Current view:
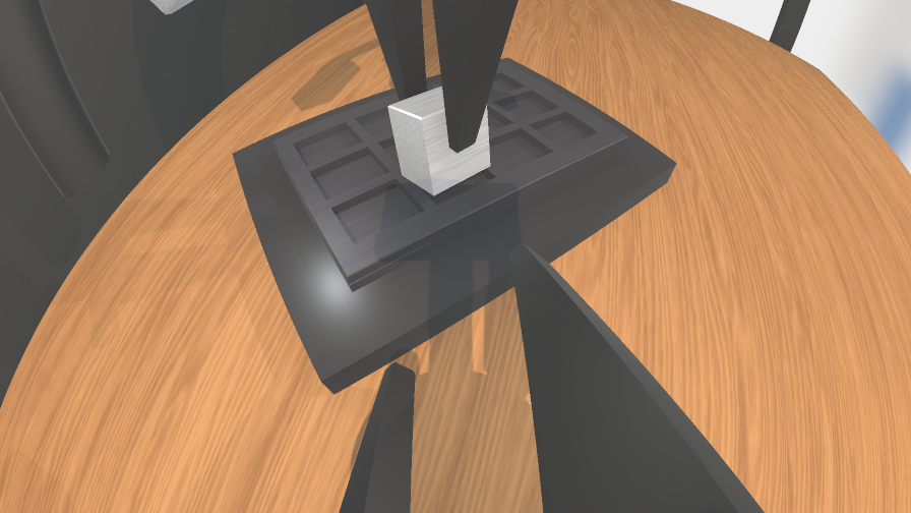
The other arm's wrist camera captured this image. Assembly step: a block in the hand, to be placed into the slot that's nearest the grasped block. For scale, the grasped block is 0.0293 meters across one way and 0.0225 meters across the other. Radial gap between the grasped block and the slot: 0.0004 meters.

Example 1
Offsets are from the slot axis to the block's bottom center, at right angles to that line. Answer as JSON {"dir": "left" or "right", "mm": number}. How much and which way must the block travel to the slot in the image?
{"dir": "right", "mm": 2}
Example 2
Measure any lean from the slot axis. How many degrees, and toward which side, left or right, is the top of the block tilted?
6 degrees, left
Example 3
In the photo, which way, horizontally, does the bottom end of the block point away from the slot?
Right
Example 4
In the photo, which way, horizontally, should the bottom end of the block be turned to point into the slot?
Left
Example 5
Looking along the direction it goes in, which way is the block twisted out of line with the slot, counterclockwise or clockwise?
It's twisted 5° counterclockwise out of line.
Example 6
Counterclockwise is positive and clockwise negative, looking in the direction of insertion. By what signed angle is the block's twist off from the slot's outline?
+5°
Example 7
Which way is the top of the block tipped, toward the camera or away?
away
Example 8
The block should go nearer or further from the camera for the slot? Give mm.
Further, 1 mm.
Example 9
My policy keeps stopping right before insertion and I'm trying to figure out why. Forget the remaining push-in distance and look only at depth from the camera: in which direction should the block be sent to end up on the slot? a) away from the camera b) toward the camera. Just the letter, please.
a
